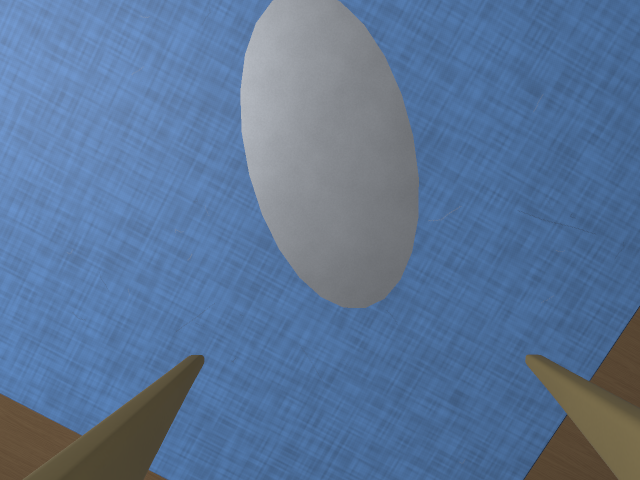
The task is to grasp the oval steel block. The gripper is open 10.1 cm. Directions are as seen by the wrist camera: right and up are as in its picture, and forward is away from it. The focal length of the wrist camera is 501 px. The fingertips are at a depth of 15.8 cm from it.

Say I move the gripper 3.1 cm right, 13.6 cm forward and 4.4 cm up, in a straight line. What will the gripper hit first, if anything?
The oval steel block

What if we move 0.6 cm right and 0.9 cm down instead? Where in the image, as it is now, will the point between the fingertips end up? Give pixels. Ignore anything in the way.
(381, 387)
